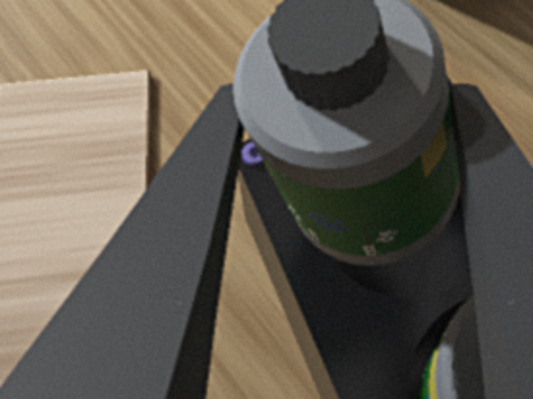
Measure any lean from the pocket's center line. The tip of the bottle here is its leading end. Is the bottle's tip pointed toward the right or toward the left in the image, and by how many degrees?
Toward the right, 12°

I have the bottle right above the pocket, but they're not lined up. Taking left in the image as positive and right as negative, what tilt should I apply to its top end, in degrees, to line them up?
-12°

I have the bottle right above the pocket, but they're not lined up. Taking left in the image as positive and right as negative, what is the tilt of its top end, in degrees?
12°

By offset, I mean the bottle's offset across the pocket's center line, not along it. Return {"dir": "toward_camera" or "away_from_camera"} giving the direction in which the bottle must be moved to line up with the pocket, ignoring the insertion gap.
{"dir": "away_from_camera"}

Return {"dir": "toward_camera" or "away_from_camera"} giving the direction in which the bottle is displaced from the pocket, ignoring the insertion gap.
{"dir": "toward_camera"}

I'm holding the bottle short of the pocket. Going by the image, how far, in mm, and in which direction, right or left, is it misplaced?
8.0 mm, left

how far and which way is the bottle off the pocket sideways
8.0 mm left
